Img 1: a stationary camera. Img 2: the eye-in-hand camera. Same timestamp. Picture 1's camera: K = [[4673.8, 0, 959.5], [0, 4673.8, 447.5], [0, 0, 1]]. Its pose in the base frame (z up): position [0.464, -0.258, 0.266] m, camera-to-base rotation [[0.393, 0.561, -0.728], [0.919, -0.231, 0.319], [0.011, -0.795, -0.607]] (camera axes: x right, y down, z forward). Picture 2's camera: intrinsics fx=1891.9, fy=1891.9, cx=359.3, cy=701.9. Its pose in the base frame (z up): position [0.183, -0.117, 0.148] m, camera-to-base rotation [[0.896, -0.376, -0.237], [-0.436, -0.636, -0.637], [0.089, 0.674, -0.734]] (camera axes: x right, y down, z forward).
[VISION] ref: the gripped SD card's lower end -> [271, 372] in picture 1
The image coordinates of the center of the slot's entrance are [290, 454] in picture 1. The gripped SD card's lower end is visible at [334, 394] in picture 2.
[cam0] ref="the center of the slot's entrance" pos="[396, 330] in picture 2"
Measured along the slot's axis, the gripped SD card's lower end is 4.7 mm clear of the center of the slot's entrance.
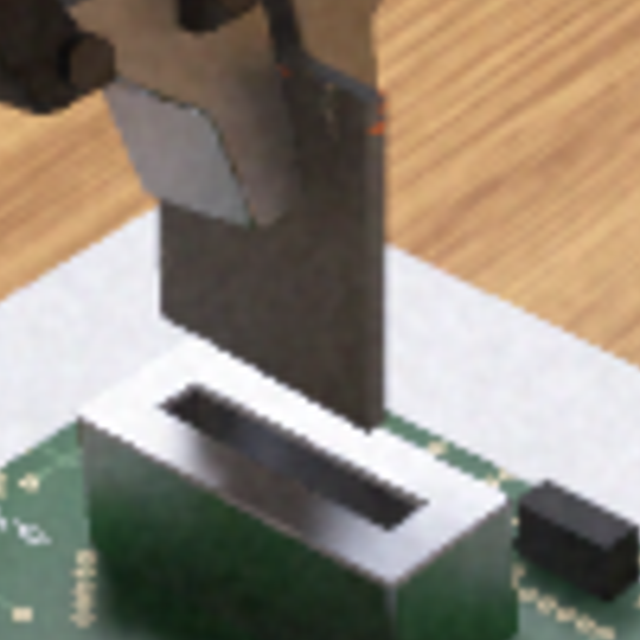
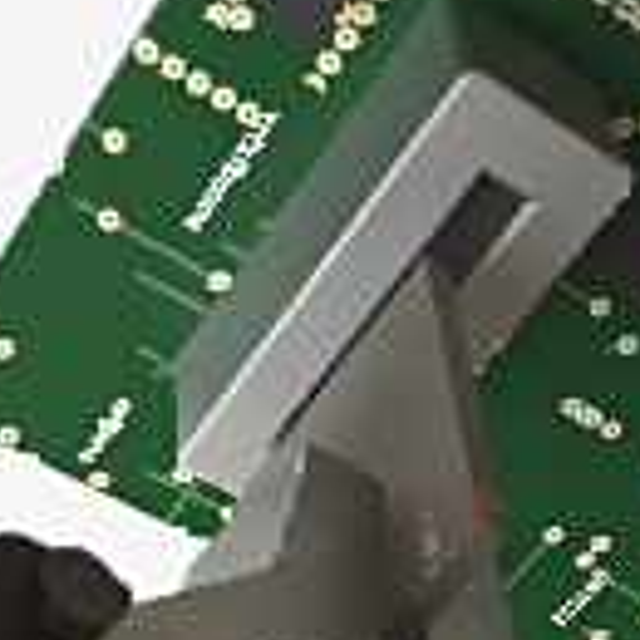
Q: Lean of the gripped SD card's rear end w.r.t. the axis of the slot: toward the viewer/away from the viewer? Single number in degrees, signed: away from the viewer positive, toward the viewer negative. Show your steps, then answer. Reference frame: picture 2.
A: If it were straight, the gripped SD card would be seen about 34° from end-on
It's seen about 30° from end-on
Its rear end leans 34 - 30 = 4° toward the viewer, so its leading end points away from the viewer
=> -4
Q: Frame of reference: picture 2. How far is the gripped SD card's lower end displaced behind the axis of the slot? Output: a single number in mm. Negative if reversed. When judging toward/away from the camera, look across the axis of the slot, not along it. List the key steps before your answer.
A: Picture 2: leading end at [334, 394], slot at [396, 330]
Picture 1: leading end at [271, 372], slot at [290, 454]
Let g be the gap along the axis, d the offset away from picture 2's camera, and s the offset to the right in picture 2
s ≈ -5.1 mm
In picture 2 it looks 3.4 mm out along the axis: 0.53 g + 0.85 d + 0.03 s = 3.4
In picture 1 it looks 6.9 mm out along the axis: 0.8 g + 0.05 d - 0.6 s = 6.9
Solving: g = 4.7 mm, d = 1.2 mm
=> +1.2
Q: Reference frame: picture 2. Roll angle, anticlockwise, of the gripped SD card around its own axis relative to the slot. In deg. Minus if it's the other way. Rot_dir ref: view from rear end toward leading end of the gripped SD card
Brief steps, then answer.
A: Across its leading end, its midline runs from [321, 387] to [346, 401]
Matched to the slot, that would run from [321, 387] to [346, 401]
So it's rolled about 0°
=> 0
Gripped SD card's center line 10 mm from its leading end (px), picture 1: [269, 271]
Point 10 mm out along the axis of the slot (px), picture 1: [280, 356]
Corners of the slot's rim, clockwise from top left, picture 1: [162, 406], [195, 384], [421, 503], [388, 526]
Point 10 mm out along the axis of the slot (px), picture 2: [411, 409]
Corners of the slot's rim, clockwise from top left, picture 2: [485, 175], [530, 204], [317, 469], [273, 447]
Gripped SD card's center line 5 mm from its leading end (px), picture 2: [338, 431]
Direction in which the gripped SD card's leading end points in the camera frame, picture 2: [-0.07, -0.63, 0.77]
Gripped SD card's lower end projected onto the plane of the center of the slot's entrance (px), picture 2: [329, 358]
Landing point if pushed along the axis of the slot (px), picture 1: [276, 418]
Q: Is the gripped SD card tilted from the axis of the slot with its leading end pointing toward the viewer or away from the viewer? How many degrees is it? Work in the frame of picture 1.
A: Toward, 1°
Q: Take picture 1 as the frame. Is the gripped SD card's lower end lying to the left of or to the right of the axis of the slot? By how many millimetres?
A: Left, 0.9 mm
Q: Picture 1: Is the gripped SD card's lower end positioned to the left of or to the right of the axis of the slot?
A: Left
